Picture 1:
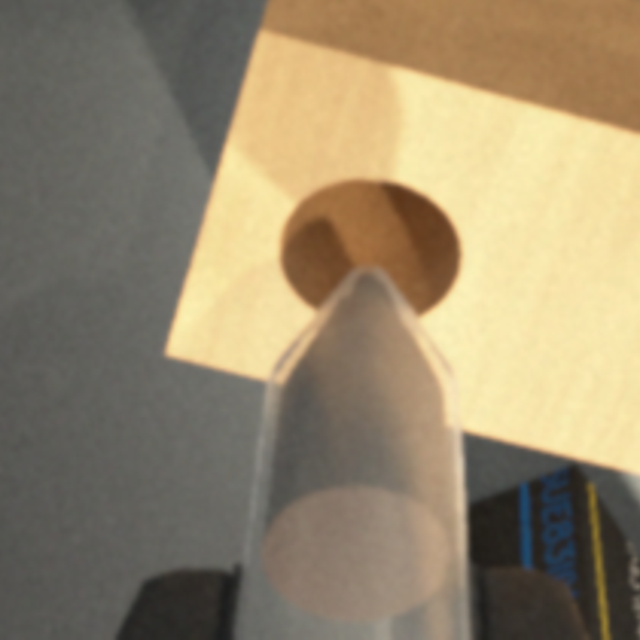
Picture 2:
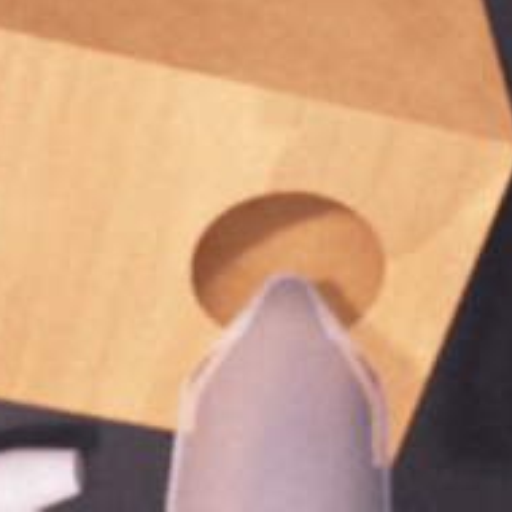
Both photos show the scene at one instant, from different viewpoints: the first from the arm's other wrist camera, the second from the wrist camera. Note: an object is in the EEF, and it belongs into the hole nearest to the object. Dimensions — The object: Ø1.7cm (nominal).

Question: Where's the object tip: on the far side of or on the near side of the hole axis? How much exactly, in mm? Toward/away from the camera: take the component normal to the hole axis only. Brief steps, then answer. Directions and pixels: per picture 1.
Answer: Picture 1: leading end at (367, 283), hole at (370, 255)
Picture 2: leading end at (288, 287), hole at (287, 271)
Let g be the gap along the axis, d the offset away from picture 1's camera, and s the offset to the right in picture 1
s ≈ 0.0 mm
In picture 1 it looks 2.7 mm out along the axis: 0.62 g + 0.79 d = 2.7
In picture 2 it looks 1.5 mm out along the axis: 0.63 g - 0.77 d - 0.08 s = 1.5
Solving: g = 3.3 mm, d = 0.8 mm
Final answer: Far side, 0.8 mm
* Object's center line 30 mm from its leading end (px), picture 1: (357, 533)
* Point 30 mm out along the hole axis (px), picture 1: (344, 492)
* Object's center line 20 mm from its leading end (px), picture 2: (281, 454)
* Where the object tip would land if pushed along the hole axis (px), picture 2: (288, 264)
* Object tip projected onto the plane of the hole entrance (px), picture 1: (369, 261)

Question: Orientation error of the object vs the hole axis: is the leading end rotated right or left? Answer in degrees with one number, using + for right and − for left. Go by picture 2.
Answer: 2

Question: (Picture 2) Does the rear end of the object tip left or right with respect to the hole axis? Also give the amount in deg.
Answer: Left, 2°

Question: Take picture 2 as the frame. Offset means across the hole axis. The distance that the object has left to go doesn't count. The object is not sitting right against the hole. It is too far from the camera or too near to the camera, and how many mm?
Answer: Too near to the camera, by 0.8 mm.
